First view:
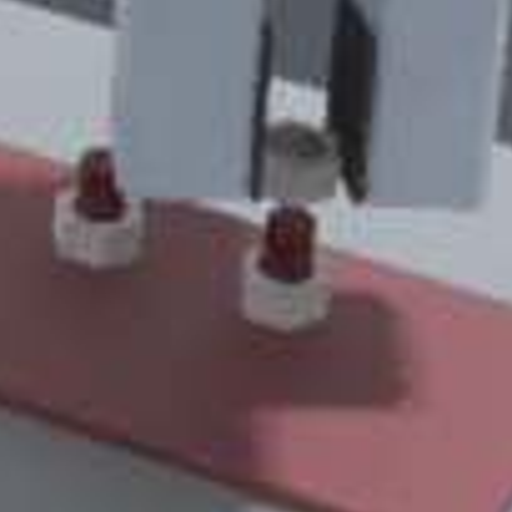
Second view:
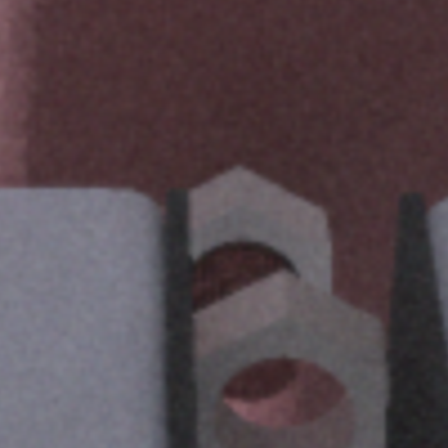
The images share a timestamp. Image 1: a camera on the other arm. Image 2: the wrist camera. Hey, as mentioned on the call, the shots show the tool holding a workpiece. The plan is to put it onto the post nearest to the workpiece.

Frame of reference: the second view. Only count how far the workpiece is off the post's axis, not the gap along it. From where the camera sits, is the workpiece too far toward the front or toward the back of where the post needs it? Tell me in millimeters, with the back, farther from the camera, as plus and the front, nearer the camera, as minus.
-2.5 mm

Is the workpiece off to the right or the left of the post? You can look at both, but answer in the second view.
It's off to the right.
